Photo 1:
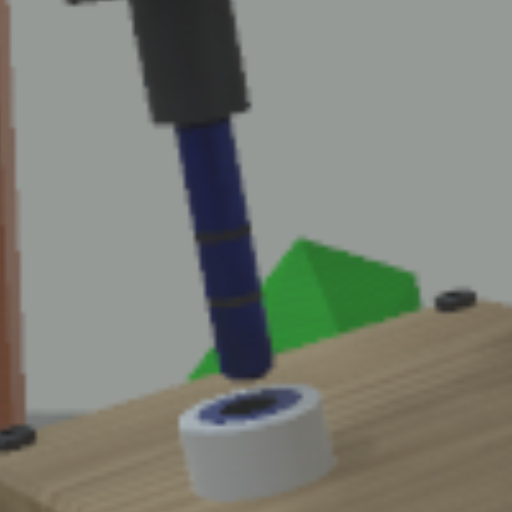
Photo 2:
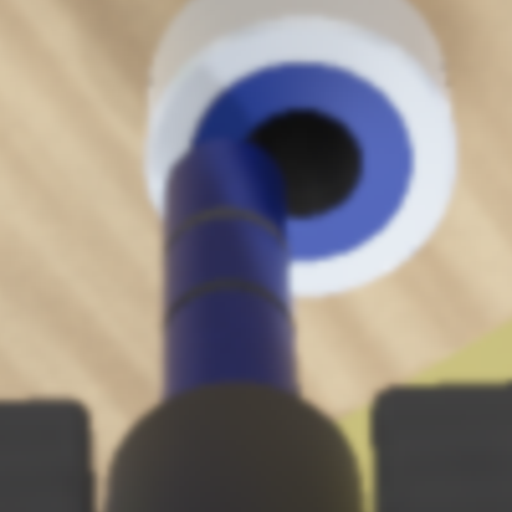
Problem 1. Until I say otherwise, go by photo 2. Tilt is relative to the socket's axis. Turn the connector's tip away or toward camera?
toward
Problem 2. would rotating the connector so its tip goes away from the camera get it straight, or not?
no
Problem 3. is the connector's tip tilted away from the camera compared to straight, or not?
yes
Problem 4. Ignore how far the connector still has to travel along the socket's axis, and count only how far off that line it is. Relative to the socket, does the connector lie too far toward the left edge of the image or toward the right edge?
It lies too far toward the left edge.
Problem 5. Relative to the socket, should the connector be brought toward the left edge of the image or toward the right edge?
It should be brought toward the right edge.
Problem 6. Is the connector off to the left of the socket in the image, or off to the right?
It's off to the left.
